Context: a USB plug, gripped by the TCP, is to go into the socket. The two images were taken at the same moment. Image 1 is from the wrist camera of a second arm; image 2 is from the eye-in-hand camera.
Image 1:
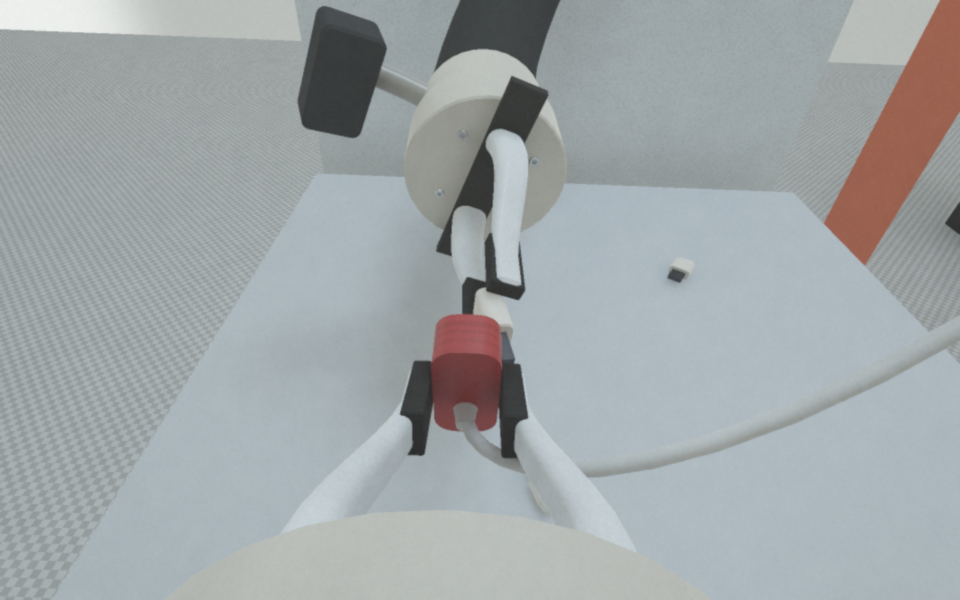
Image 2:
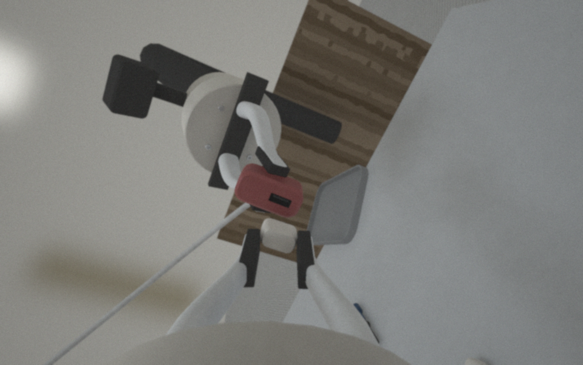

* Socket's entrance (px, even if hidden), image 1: [467, 367]
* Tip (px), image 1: [506, 370]
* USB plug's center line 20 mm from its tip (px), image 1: [492, 325]
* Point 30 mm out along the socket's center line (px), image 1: [470, 302]
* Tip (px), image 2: [278, 224]
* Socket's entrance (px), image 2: [280, 200]
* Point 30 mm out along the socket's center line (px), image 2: [277, 226]
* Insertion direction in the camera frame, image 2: [0.01, -0.36, 0.93]
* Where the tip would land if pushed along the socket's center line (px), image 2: [279, 222]
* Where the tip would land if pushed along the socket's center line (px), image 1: [506, 377]

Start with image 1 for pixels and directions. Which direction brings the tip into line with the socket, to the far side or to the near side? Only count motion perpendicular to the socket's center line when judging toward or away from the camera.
Near side

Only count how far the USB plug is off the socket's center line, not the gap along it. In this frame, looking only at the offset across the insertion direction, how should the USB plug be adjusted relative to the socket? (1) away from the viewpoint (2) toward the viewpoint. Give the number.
2

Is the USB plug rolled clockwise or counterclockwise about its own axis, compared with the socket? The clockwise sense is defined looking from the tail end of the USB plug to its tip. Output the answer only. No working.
Counterclockwise

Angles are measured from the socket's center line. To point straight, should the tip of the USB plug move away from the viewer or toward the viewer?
toward

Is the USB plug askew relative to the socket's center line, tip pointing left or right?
Right

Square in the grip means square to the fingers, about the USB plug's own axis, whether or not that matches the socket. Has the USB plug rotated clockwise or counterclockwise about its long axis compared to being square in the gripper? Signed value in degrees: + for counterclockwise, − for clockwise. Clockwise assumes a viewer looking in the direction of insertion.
-17

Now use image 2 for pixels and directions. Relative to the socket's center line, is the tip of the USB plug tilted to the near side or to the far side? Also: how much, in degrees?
Far side, 14 deg

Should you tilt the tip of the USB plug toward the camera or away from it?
toward
